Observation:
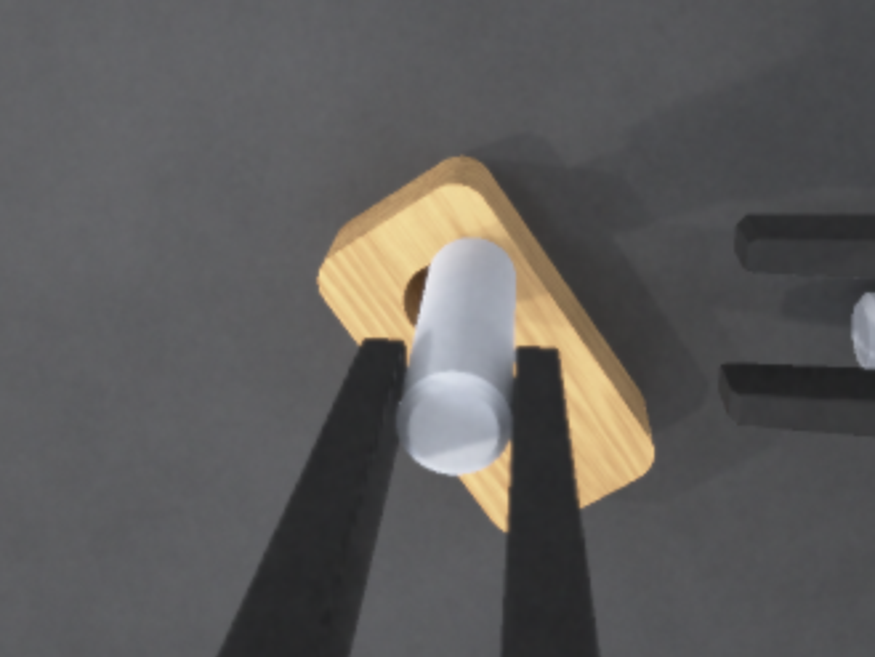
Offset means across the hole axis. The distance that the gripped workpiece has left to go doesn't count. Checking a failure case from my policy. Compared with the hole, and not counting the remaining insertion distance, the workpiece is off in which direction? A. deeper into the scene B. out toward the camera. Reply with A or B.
B
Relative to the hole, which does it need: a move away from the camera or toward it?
away
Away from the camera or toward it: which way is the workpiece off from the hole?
toward
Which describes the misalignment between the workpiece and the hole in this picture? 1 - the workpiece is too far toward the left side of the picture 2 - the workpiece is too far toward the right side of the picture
2
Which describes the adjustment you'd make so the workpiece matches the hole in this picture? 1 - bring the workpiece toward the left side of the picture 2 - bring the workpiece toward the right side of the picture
1
